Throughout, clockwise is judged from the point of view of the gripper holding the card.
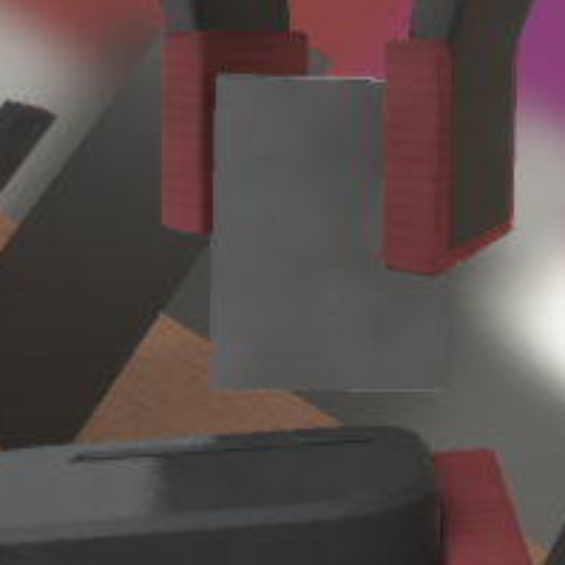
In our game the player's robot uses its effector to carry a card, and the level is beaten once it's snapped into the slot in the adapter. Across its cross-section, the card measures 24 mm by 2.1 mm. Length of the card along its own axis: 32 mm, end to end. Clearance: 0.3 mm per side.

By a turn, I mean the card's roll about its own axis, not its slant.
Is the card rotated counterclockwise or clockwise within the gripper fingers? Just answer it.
Counterclockwise
